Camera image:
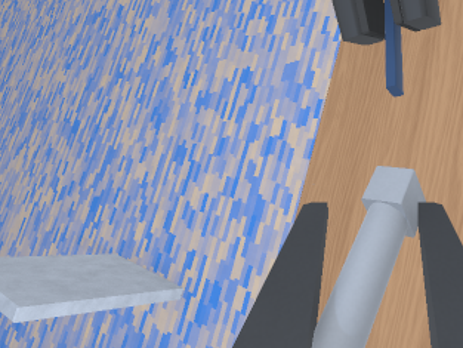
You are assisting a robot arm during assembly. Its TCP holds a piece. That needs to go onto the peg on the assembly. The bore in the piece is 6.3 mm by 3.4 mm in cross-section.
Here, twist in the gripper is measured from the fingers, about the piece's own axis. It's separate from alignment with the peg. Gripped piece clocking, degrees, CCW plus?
+19°
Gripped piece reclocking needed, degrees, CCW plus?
-19°
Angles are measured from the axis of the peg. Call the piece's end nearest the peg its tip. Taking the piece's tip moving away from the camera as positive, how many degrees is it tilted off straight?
19°
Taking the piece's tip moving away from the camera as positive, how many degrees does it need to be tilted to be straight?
-19°
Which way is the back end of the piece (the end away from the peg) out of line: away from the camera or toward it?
Toward it
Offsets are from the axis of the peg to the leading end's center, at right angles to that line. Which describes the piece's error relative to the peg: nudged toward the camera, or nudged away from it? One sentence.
It's nudged away from the camera.
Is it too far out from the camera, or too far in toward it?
Too far out from the camera, 3.4 mm.
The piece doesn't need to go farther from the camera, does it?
No, it doesn't.
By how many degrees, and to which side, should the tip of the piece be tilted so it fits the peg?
20° to the left
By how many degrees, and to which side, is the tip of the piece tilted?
20° to the right
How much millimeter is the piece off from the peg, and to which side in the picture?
1.1 mm to the right
